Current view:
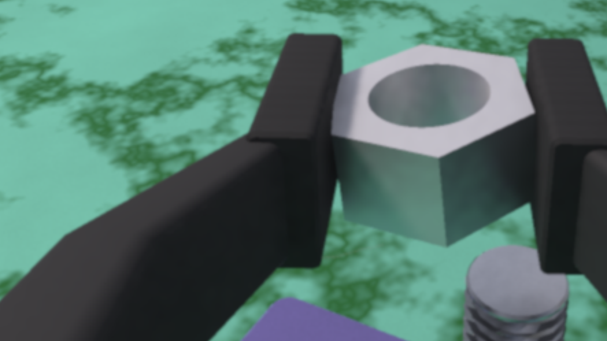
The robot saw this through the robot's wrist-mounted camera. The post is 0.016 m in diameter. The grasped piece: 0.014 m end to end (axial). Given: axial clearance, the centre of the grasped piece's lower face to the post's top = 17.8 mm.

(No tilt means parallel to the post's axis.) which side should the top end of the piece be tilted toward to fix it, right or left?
right
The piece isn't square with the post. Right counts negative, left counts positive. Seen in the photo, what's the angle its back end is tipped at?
5°
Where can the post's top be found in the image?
x=517, y=278
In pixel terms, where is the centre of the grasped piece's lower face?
x=436, y=177
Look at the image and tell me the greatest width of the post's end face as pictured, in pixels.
98 px
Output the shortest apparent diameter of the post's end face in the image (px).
69 px
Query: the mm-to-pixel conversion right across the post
6.8
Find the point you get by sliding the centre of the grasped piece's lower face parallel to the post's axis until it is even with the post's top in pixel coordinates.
x=434, y=276
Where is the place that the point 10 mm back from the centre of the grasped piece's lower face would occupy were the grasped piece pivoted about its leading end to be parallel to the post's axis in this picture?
x=438, y=116
